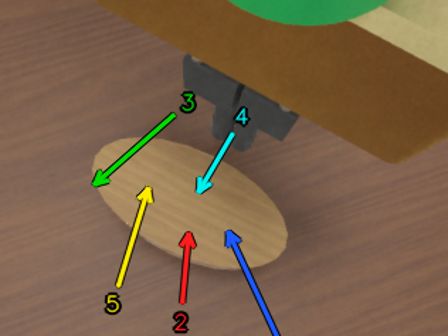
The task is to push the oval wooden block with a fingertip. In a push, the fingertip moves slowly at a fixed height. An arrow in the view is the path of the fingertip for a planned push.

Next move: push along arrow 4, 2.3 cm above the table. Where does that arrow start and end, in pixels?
From (232, 134) to (199, 191)

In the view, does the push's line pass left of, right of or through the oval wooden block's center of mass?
Through it

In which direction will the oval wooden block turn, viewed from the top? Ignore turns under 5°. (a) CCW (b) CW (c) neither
c
